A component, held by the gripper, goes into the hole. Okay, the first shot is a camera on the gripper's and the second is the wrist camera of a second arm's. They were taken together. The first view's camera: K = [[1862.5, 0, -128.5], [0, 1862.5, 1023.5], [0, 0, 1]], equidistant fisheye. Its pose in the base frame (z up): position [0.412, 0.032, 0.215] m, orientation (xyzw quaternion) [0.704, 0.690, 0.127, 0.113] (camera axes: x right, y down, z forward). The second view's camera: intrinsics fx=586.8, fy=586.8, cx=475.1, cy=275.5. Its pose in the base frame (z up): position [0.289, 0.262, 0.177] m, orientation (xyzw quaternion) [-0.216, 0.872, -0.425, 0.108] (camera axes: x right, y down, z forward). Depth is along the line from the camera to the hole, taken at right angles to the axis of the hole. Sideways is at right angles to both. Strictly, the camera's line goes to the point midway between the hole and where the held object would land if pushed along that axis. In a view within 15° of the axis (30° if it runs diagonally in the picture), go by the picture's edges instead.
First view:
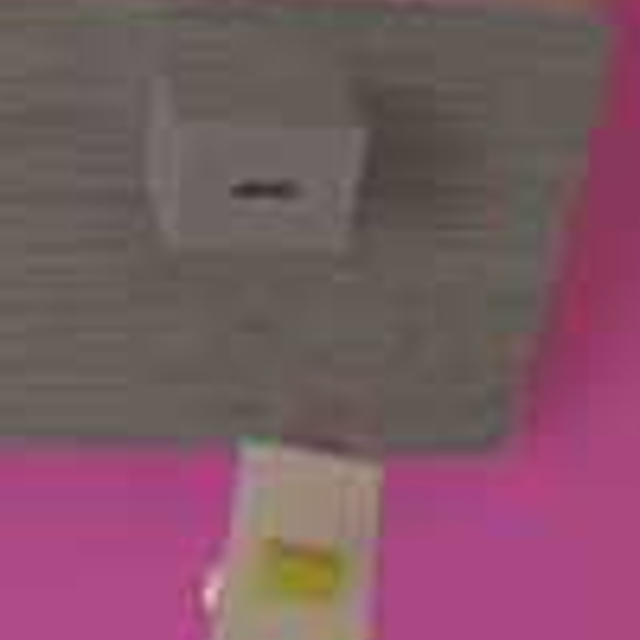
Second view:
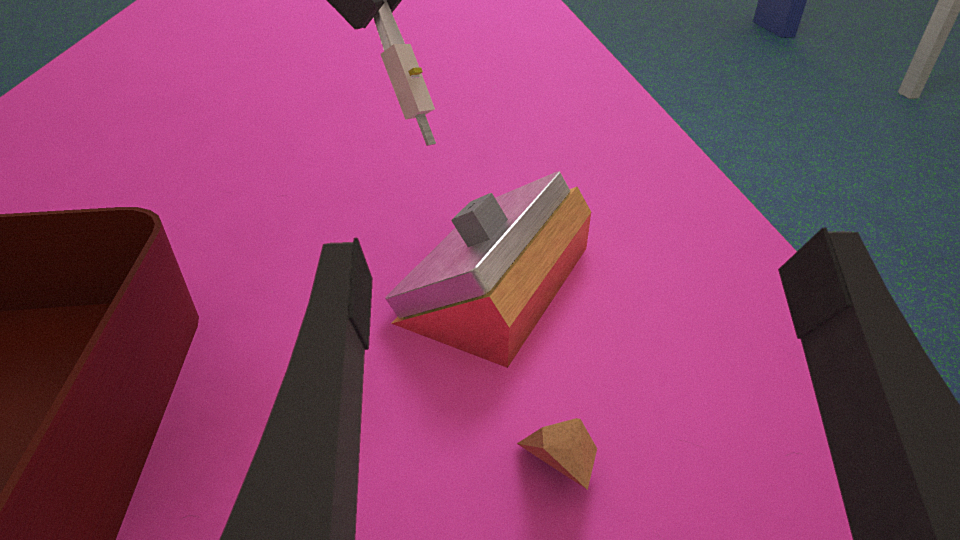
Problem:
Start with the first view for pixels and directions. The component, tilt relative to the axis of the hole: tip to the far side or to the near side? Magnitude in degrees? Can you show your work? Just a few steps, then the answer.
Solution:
Tip at [315, 404]
20 mm back along its center line: [296, 556]
If it were straight, that would be at [369, 569]
The difference has a component of 27.3 px to the near side
At about 10.31 px/mm, that's 27.3 / 10.31 = 2.6 mm
Its back end leans asin(2.6 / 20) = 7° that way, so its tip points to the far side
=> 7° to the far side
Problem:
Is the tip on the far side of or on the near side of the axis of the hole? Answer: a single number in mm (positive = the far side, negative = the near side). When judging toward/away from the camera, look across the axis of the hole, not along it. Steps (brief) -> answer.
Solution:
The first view: tip at [315, 404], hole at [268, 191]
The second view: tip at [431, 144], hole at [471, 205]
Let g be the gap along the axis, d the offset away from the first view's camera, and s the offset to the right in the first view
s ≈ -2.5 mm
In the first view it looks 17.1 mm out along the axis: 0.53 g + 0.85 d + 0.01 s = 17.1
In the second view it looks 30.3 mm out along the axis: 0.98 g + 0.05 d - 0.18 s = 30.3
Solving: g = 30.4 mm, d = 1.2 mm
=> 1.2
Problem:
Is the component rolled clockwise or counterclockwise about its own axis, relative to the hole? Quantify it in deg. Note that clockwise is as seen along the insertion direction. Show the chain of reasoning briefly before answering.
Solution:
Across its tip, its midline runs from [281, 397] to [348, 410]
Matched to the hole, that would run from [281, 397] to [348, 410]
So it's rolled about 0°
=> 0°
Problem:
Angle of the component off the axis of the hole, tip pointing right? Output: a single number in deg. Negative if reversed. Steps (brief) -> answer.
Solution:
Tip at [315, 404]
20 mm back along its center line: [296, 556]
If it were straight, that would be at [369, 569]
The difference has a component of 65.1 px left
At about 13.9 px/mm, that's 65.1 / 13.9 = 4.7 mm
Its back end leans asin(4.7 / 20) = 14° that way, so its tip points right
=> 14
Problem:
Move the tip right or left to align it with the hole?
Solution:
Right
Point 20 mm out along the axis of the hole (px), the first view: [313, 309]
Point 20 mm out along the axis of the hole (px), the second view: [446, 165]
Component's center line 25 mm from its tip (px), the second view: [409, 87]
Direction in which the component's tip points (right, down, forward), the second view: [0.35, 0.93, 0.10]
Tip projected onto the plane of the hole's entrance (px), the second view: [469, 205]
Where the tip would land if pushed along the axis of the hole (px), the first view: [246, 212]
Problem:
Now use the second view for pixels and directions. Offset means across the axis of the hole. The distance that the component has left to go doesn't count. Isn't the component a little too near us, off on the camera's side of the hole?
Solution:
No
